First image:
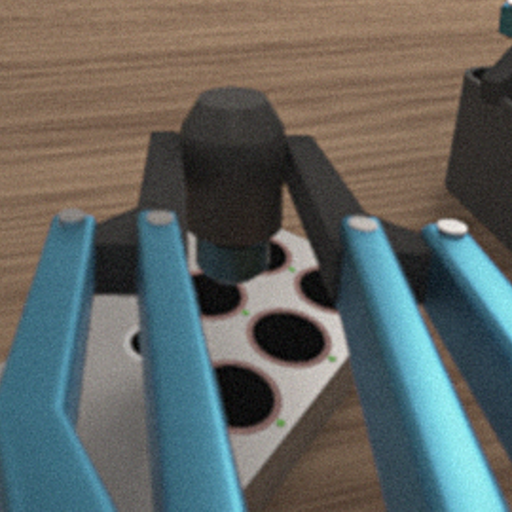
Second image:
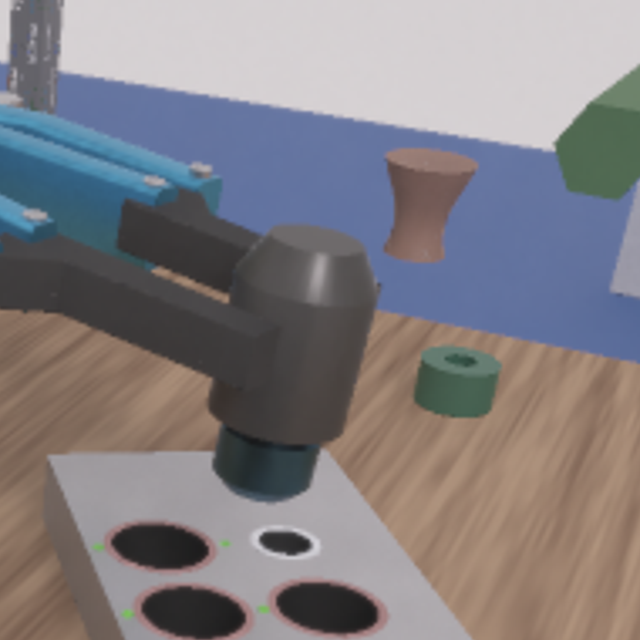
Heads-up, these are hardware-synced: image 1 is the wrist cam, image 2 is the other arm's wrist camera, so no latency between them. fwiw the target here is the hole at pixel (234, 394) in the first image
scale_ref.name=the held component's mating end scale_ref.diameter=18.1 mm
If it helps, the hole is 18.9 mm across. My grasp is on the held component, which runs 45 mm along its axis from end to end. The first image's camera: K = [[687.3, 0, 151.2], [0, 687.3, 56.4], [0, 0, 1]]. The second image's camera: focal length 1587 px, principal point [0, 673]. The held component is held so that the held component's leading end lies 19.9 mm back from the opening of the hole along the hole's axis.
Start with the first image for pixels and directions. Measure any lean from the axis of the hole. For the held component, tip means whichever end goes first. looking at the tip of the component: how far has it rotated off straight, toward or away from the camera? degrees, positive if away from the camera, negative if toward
-3°
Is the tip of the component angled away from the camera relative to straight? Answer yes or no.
no
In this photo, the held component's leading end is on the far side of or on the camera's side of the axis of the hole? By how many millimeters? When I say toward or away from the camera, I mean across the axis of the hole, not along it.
19 mm to the far side
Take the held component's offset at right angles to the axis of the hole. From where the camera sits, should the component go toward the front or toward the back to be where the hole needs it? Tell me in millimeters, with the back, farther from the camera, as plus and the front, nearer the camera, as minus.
-19 mm
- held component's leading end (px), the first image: [231, 269]
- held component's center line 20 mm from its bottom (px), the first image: [232, 197]
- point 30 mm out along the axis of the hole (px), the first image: [242, 286]
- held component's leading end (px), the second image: [258, 486]
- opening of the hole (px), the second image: [160, 546]
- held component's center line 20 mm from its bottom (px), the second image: [283, 383]
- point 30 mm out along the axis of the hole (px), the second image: [177, 401]
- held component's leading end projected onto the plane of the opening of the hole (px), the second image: [243, 582]
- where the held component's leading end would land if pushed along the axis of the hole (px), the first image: [227, 334]
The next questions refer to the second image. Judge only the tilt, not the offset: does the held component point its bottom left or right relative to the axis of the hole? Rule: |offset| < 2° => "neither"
left
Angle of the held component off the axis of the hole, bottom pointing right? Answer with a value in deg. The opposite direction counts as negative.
-4
